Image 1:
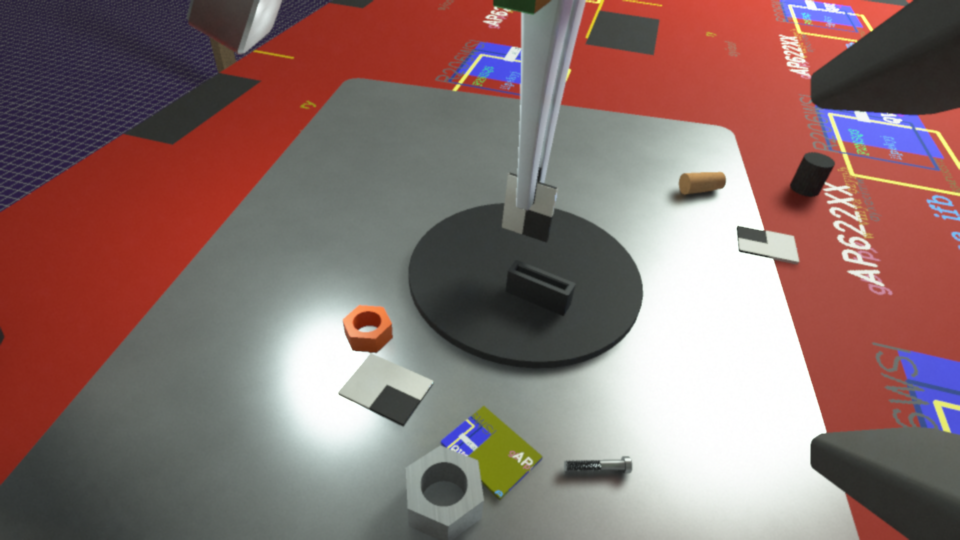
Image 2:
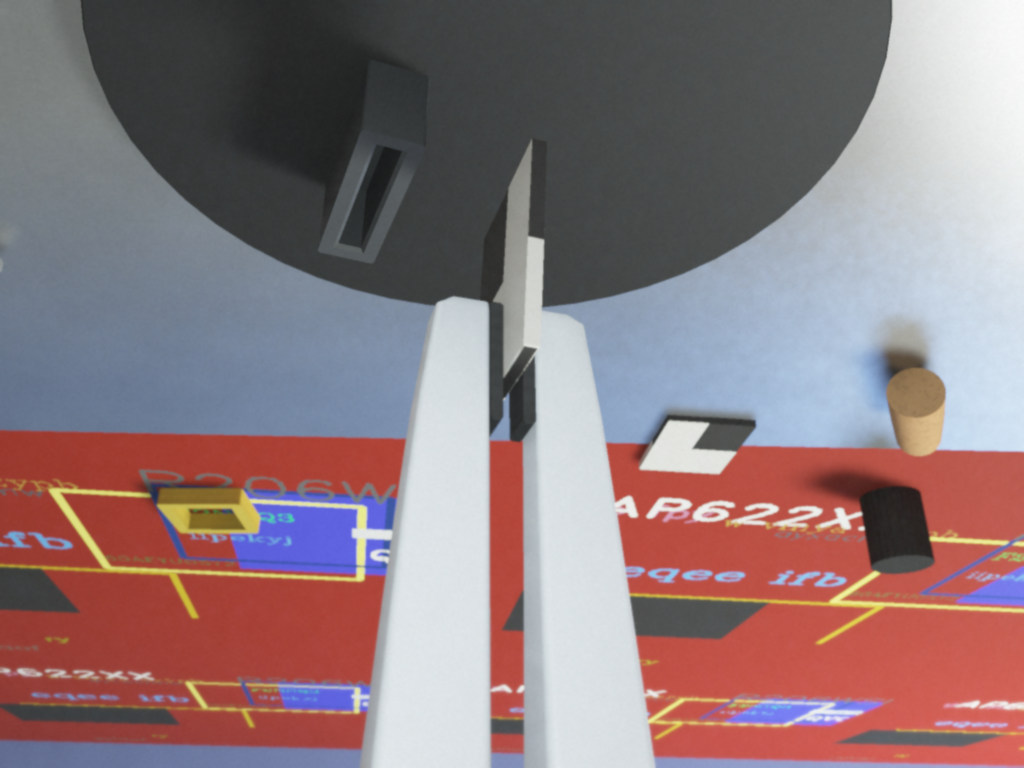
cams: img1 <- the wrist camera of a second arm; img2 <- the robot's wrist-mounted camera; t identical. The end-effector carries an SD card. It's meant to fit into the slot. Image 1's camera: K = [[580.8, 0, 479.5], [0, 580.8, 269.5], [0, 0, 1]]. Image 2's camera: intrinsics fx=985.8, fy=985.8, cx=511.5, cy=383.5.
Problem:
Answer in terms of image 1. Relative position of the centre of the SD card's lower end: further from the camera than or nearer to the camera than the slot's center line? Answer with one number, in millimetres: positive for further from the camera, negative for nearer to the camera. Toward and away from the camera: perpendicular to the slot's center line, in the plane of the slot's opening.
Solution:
22.5
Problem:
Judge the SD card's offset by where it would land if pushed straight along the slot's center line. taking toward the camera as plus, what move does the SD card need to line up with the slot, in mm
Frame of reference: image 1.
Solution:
+22.5 mm
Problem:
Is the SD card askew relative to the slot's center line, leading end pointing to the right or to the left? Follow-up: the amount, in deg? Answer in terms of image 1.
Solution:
left, 1°
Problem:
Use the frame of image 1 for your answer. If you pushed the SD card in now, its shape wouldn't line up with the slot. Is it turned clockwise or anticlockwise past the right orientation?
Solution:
It's turned anticlockwise past it.
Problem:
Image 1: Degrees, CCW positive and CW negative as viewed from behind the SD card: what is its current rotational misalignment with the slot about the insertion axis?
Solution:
4°
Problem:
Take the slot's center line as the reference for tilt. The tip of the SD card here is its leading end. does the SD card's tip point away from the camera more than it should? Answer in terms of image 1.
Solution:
yes
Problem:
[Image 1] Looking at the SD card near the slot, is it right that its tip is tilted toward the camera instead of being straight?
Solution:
No
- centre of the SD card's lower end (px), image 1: (524, 234)
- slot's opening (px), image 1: (541, 277)
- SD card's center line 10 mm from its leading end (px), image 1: (527, 218)
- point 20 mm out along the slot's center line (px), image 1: (547, 244)
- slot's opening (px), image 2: (367, 202)
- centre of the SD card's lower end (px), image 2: (513, 192)
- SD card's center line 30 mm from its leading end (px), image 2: (503, 376)
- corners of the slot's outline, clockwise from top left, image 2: (376, 147), (402, 153), (360, 251), (337, 246)
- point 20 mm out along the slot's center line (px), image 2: (357, 310)
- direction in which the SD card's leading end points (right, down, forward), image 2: [0.04, -0.88, 0.47]
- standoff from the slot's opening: 6.5 mm
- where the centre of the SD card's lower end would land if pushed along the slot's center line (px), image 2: (513, 158)
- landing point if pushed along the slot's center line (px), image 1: (523, 244)
